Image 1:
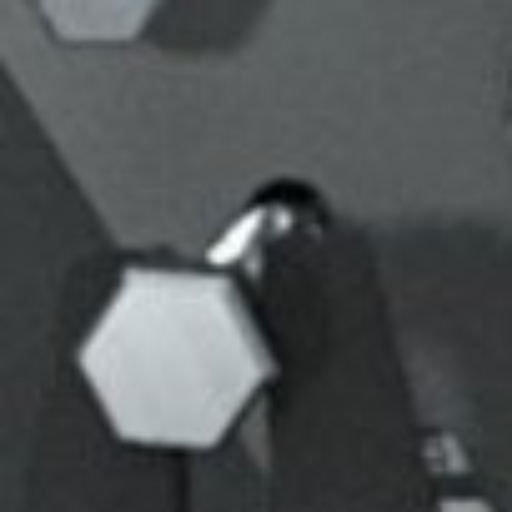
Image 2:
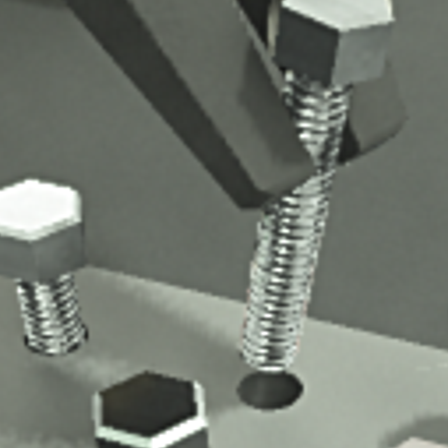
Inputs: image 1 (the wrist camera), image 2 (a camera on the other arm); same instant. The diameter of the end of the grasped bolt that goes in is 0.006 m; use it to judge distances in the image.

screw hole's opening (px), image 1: [287, 218]
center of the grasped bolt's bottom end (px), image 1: [283, 241]
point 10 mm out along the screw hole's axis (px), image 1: [284, 261]
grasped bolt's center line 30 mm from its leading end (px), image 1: [205, 327]
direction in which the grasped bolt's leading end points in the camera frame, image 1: [0.10, -0.26, 0.96]
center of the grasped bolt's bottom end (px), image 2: [267, 354]
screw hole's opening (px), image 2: [270, 389]
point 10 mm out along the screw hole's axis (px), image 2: [264, 309]
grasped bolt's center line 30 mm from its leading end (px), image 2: [317, 89]
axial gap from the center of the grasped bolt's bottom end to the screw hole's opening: 4.1 mm
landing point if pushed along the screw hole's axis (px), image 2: [269, 386]
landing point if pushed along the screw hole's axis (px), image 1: [284, 224]
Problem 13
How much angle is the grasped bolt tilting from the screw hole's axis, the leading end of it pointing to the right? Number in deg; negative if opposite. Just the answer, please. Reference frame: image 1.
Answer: 7.8
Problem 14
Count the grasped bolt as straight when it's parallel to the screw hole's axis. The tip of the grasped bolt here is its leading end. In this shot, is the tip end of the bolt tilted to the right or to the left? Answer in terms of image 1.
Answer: It's tilted to the right.
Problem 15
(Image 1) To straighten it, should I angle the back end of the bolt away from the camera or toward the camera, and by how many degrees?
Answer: Away from the camera, 9.1 degrees
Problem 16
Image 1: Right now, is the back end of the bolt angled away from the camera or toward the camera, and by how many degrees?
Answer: Toward the camera, 9.1 degrees
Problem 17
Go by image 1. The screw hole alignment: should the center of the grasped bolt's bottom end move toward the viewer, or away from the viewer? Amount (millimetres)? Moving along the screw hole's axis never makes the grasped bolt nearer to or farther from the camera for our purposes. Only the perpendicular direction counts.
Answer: toward, 0.5 mm
